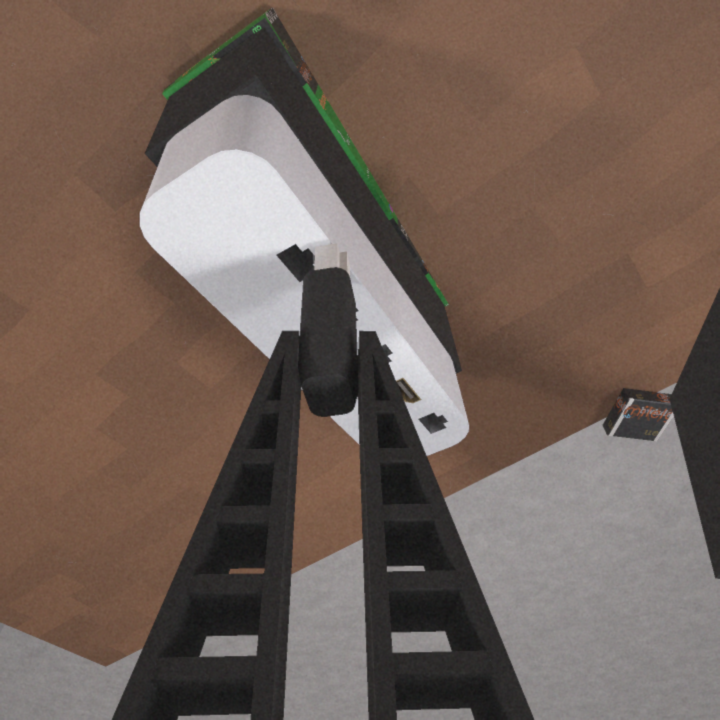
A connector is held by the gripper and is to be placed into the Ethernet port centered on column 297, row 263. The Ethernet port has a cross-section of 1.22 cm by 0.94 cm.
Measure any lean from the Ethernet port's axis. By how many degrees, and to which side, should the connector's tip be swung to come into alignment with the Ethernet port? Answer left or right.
2 degrees, left

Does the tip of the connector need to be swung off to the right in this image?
No.

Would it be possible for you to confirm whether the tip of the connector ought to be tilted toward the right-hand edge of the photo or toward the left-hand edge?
It ought to be tilted toward the left-hand edge.

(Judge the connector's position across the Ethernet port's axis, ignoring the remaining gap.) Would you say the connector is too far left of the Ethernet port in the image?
No

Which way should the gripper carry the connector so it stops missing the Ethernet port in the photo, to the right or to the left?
It should carry it to the left.

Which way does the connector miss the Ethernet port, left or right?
right

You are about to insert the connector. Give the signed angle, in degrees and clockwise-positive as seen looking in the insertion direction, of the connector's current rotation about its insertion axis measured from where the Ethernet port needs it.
+21°

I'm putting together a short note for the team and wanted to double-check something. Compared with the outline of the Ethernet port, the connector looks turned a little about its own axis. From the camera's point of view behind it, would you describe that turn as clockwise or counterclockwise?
Clockwise

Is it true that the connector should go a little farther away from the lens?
Yes
